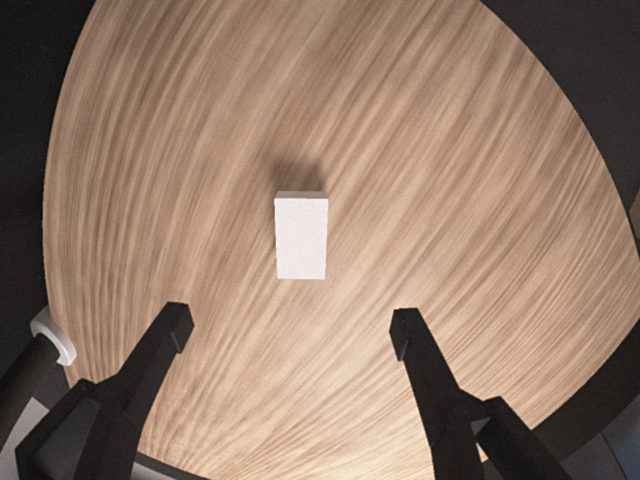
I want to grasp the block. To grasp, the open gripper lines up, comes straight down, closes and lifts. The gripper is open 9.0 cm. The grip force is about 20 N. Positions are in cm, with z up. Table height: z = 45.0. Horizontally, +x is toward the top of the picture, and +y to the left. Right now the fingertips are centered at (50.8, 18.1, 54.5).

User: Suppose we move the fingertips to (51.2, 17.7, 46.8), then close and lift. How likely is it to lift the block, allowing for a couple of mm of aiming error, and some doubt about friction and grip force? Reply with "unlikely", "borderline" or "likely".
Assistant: borderline

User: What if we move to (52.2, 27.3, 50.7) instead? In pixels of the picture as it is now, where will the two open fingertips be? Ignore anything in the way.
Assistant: (94, 249) and (209, 254)

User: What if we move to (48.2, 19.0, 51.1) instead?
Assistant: (209, 311) and (357, 315)

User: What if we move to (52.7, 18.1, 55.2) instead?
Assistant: (174, 287) and (401, 293)

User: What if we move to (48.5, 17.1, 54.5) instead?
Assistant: (222, 351) and (402, 353)

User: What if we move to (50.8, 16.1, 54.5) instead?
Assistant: (233, 317) and (432, 317)

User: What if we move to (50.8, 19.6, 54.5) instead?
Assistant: (164, 312) and (357, 322)

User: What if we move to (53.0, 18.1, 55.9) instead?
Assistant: (166, 293) and (407, 299)

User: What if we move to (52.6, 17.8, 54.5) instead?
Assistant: (188, 283) and (403, 287)
